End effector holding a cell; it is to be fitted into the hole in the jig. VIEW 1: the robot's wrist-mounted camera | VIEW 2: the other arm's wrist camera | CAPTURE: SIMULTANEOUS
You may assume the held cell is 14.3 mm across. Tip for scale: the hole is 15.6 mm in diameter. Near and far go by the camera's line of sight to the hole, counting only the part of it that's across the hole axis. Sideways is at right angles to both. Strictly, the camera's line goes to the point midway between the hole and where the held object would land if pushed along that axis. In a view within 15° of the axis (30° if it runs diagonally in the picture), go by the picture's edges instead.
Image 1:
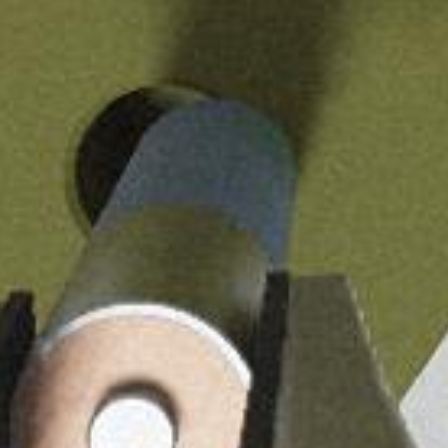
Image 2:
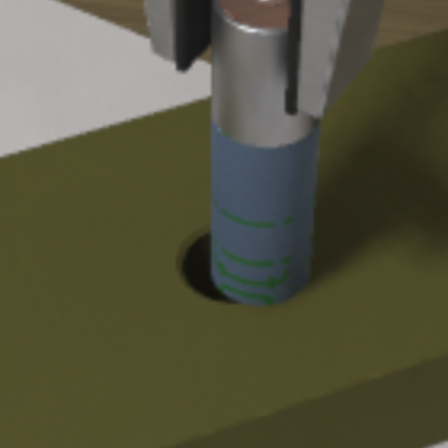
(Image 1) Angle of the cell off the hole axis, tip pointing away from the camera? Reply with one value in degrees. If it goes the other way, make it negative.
1
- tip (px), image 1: (213, 179)
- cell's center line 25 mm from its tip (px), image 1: (182, 277)
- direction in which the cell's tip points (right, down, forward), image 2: [-0.01, 0.66, 0.75]
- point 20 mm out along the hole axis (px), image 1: (118, 250)

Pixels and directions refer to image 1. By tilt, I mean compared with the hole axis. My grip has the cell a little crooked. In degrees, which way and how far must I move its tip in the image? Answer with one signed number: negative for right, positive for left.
-2°

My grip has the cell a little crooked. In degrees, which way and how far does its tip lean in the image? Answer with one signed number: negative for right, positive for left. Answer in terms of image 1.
2°
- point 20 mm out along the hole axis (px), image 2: (232, 157)
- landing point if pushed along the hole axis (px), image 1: (214, 178)

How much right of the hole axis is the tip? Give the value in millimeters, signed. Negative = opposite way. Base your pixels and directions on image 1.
4

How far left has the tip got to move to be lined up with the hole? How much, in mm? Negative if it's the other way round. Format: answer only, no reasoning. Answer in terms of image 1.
4
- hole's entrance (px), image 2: (235, 260)
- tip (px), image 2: (260, 270)
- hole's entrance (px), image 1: (162, 176)
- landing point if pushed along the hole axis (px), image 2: (260, 272)
